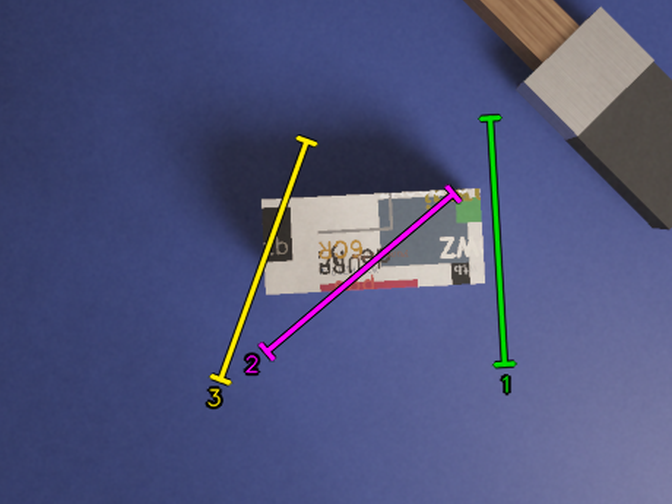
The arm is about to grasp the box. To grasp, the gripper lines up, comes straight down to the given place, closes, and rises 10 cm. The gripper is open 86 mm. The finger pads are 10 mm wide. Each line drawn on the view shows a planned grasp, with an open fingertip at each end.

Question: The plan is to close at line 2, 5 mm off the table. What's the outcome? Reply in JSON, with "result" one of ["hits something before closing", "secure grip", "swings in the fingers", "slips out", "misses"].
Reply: {"result": "hits something before closing"}
